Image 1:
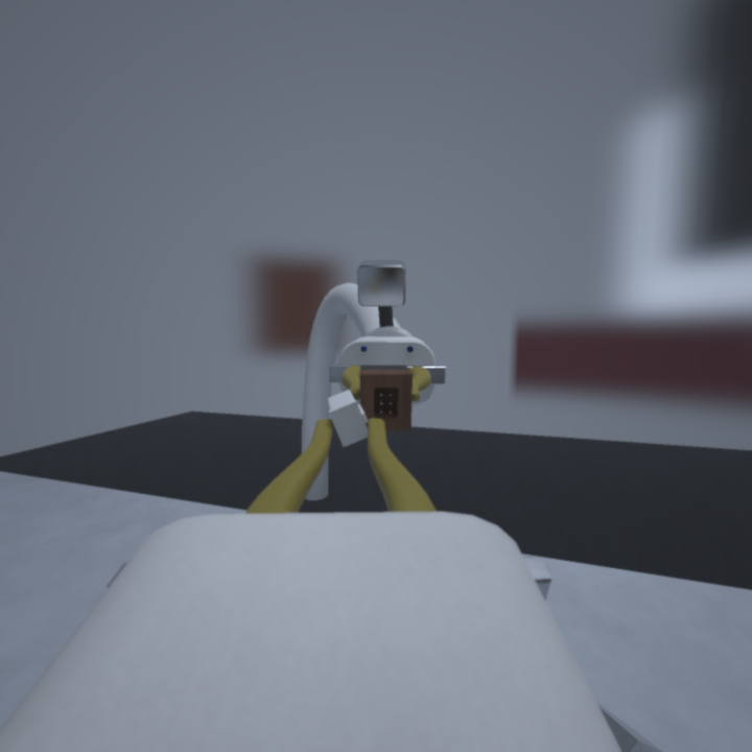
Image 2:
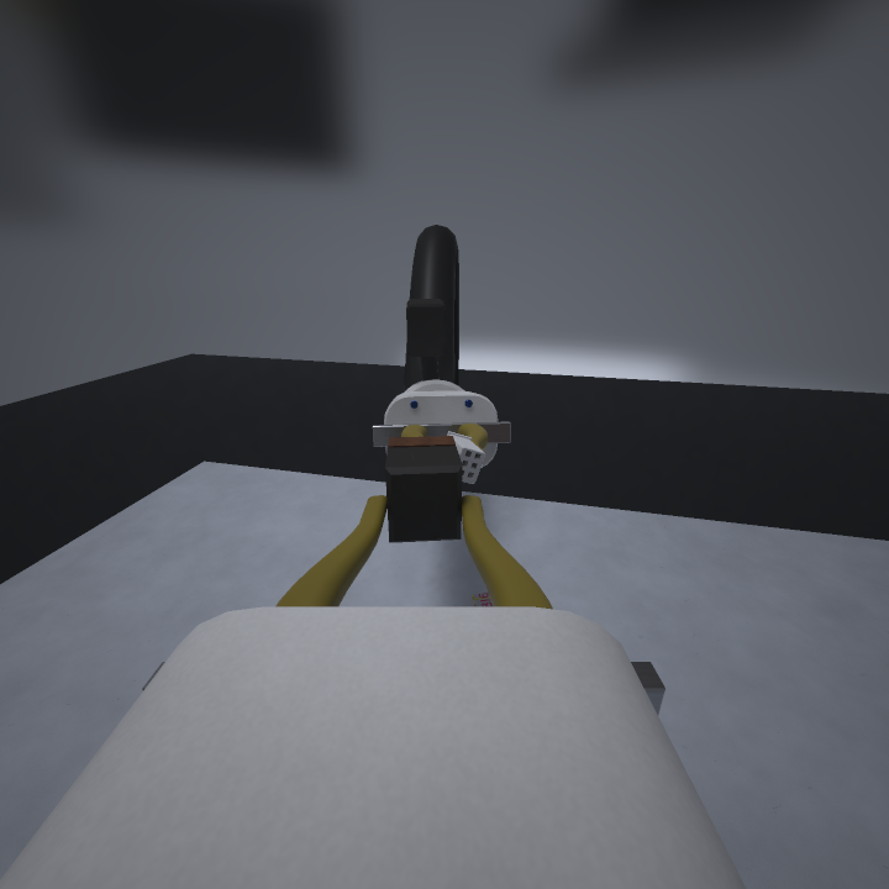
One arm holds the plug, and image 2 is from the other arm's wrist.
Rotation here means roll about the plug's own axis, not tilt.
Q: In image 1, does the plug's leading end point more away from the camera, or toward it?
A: Away
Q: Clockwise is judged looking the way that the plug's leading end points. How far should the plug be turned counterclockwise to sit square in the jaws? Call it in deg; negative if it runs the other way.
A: -20
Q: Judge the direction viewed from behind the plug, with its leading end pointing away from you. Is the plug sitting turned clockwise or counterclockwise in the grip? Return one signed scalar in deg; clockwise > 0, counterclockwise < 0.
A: -20
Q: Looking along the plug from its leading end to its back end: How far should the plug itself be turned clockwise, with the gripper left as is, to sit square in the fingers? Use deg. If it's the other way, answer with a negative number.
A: -20
